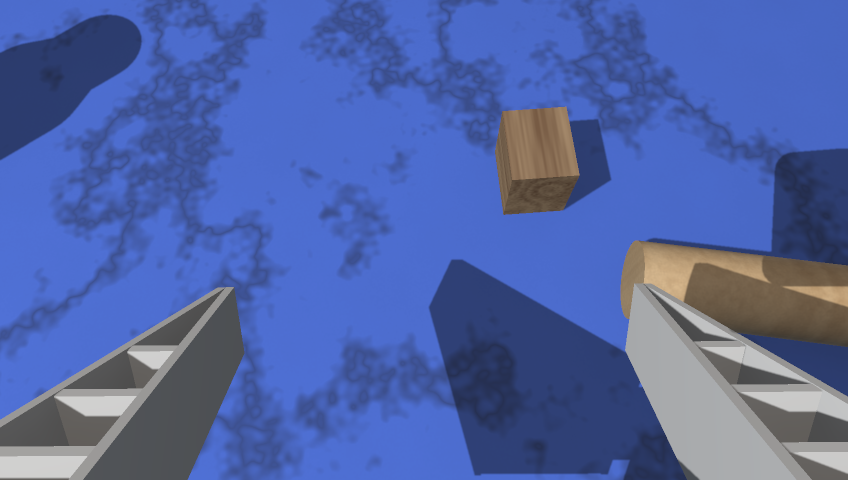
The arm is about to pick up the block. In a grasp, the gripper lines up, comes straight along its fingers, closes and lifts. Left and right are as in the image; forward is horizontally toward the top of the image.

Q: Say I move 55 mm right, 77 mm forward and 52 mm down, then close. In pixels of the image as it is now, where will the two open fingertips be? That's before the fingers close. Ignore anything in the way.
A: [480, 131] and [718, 128]

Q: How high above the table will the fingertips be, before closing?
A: 14 mm

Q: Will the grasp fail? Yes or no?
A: No
